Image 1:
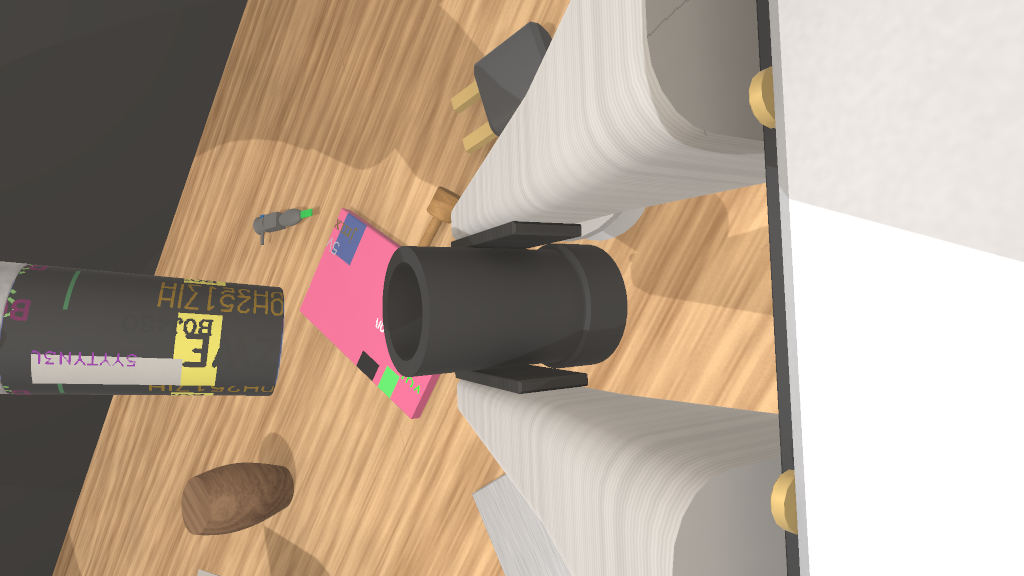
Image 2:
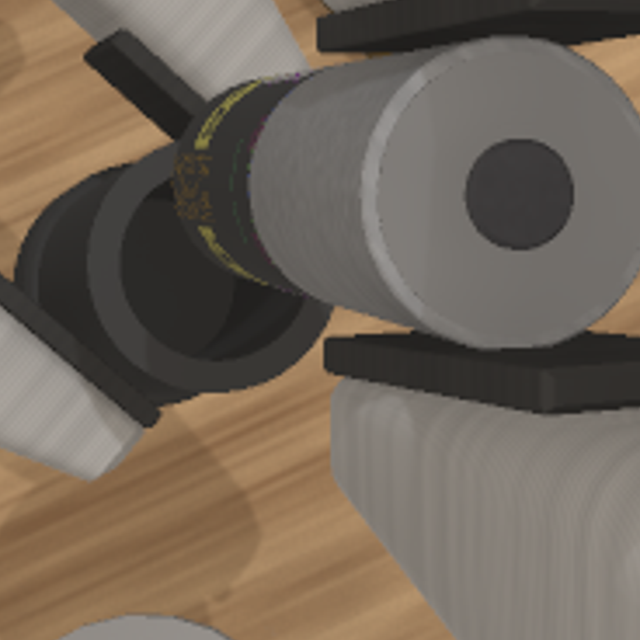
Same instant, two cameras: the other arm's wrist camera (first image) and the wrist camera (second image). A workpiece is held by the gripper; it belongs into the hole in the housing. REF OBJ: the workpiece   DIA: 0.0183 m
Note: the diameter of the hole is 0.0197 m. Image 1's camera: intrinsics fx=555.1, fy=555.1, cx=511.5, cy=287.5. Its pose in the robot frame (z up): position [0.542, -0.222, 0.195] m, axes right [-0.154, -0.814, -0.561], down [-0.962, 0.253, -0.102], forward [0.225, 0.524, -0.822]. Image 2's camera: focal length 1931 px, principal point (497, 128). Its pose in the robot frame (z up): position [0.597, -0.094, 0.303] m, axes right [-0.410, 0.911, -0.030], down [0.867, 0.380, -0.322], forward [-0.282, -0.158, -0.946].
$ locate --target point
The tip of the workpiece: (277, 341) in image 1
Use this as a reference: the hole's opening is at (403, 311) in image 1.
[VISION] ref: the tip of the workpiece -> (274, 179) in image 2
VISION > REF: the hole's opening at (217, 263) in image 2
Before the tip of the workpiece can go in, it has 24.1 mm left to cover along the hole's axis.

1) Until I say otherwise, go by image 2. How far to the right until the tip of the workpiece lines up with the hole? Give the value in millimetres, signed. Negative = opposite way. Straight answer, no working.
0
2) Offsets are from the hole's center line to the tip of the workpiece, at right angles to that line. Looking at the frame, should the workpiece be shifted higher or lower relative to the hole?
Lower
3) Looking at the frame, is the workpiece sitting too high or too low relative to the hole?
Too high
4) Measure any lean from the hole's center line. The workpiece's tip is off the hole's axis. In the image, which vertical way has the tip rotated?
Up
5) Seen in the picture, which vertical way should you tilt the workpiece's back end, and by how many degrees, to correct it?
Up, 7.0°
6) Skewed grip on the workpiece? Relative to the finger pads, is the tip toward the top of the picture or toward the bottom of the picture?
up
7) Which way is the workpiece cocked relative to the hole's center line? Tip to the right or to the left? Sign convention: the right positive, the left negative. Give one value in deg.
1.9
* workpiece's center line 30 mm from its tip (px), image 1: (53, 329)
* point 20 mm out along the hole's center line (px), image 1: (297, 315)
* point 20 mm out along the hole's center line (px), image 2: (266, 248)
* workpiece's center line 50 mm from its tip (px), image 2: (439, 189)
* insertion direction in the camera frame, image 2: [-0.36, 0.13, 0.92]
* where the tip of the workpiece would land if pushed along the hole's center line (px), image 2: (214, 205)
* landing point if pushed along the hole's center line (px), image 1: (411, 333)
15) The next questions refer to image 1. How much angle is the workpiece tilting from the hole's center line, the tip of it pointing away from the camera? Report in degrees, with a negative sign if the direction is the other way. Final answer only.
-2.8
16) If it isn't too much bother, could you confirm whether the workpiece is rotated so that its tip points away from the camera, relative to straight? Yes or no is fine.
No
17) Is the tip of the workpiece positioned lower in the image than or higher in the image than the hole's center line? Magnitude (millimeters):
lower, 4 mm
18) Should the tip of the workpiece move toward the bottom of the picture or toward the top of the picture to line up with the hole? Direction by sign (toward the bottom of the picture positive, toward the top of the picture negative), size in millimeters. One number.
-4
